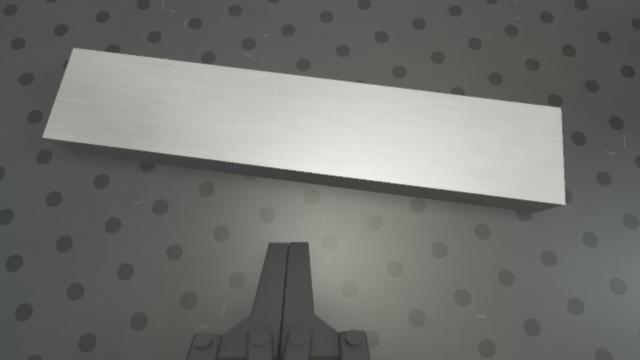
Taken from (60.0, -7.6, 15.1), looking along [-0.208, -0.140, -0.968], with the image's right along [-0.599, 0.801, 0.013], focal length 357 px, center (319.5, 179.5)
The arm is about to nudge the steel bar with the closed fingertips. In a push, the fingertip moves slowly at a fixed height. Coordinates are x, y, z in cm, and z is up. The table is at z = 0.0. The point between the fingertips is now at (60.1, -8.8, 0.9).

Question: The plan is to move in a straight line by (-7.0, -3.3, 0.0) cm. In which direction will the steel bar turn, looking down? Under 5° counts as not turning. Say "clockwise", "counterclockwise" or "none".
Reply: counterclockwise

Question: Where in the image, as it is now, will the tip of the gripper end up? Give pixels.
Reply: (328, 81)
